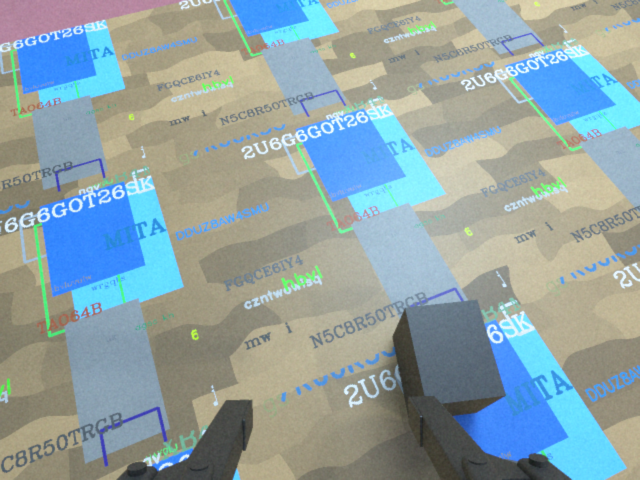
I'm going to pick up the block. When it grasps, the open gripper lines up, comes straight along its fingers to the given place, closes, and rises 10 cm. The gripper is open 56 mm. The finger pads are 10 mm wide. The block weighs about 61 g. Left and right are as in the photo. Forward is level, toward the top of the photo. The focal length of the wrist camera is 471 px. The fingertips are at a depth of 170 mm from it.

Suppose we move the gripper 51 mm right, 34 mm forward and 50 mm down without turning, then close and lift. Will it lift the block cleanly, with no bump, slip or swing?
Yes.

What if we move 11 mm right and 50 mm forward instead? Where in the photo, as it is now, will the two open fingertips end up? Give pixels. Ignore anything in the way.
(287, 285) and (422, 283)

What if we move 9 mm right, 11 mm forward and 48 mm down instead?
(286, 406) and (407, 404)

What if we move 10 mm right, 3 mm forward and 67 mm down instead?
(291, 430) and (405, 427)
